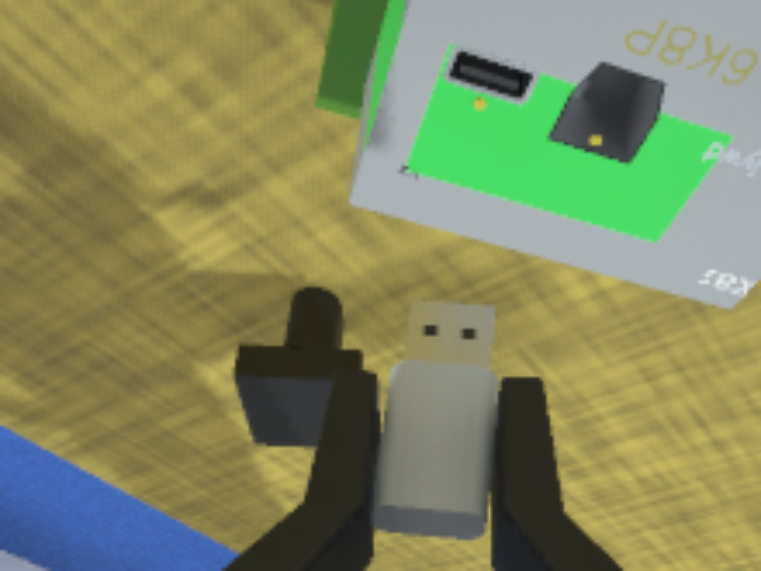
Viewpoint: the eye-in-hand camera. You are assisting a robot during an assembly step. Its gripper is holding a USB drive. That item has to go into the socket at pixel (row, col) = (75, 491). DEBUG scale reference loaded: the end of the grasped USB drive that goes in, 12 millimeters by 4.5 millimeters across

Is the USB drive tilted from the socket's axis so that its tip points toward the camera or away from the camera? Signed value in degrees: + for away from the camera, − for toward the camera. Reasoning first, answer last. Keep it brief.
Tip at (452, 312)
30 mm back along its center line: (432, 490)
If it were straight, that would be at (442, 492)
The difference has a component of 1.6 px toward the camera
At about 3.93 px/mm, that's 1.6 / 3.93 = 0.4 mm
Its back end leans asin(0.4 / 30) = 1° that way, so its tip points away from the camera
So: 1
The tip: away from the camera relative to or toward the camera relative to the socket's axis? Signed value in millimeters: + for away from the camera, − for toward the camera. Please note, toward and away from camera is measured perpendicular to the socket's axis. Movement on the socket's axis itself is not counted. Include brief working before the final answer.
Tip at (452, 312), socket at (491, 75)
Gap along the axis ≈ 38.7 mm
Pushed straight in, it lands at (462, 132)
Its miss has a component of 58.3 px away from the camera
Scale that way ≈ 5.42 px/mm
Offset = 58.3 / 5.42 = 10.8 mm
So: 10.8
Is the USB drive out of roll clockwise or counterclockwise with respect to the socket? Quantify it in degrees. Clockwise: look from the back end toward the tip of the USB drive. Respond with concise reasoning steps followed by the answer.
Across its tip, its midline runs from (411, 308) to (494, 315)
Matched to the socket, that would run from (412, 300) to (491, 323)
So it's rolled about 16° counterclockwise
So: Counterclockwise, 16°
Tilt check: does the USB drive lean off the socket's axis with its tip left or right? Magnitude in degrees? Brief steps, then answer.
Tip at (452, 312)
30 mm back along its center line: (432, 490)
If it were straight, that would be at (442, 492)
The difference has a component of 10.0 px left
At about 7.86 px/mm, that's 10.0 / 7.86 = 1.3 mm
Its back end leans asin(1.3 / 30) = 2° that way, so its tip points right
So: Right, 2°
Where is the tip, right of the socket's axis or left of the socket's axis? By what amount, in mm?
Left, 4.1 mm
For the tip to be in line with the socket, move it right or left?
Right
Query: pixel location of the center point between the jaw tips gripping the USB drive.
(437, 413)
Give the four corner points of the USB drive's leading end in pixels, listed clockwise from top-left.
(411, 297), (495, 305), (492, 326), (411, 319)
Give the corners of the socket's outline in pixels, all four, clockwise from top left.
(458, 49), (533, 74), (522, 99), (448, 76)
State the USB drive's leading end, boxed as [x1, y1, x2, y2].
[411, 297, 495, 326]
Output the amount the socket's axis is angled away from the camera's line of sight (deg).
35°
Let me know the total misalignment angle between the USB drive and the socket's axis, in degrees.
3°
